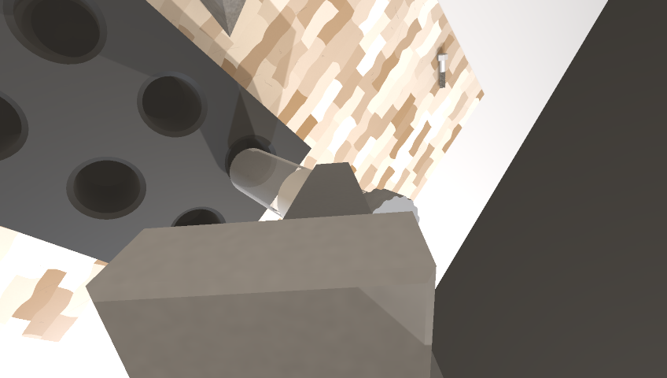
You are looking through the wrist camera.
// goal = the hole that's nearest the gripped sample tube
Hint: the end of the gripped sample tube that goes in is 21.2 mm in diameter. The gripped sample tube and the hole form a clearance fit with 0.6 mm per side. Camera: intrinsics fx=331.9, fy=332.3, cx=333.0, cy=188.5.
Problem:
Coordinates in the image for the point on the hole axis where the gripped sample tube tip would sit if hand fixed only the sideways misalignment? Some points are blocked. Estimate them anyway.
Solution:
(257, 165)

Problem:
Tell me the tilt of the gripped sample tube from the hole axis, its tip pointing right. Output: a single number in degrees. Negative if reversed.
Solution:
-6

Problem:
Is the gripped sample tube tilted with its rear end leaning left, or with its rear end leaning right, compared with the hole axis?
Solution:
Right

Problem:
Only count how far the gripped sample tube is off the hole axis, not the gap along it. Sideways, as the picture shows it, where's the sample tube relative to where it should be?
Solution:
Too far left

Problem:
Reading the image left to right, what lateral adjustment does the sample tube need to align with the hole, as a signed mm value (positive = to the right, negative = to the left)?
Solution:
+3.6 mm

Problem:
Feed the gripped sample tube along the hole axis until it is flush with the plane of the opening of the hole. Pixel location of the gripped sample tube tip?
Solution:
(245, 166)

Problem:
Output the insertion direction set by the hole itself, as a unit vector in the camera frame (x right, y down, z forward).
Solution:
[-0.55, -0.32, 0.77]

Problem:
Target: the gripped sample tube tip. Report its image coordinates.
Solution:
(250, 170)

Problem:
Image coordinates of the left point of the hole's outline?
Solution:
(229, 165)

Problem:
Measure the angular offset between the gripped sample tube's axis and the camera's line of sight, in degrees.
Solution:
30°

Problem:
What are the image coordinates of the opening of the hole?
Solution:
(251, 161)

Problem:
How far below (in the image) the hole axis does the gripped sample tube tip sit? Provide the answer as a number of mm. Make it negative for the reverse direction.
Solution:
1.6

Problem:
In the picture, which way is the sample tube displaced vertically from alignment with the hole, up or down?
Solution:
Down

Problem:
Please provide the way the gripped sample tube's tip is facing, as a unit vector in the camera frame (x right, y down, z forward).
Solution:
[-0.63, -0.27, 0.73]

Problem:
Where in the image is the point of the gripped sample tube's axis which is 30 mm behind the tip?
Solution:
(284, 187)

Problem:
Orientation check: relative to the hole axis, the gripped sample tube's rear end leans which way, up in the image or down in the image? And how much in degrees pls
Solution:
Up, 1°
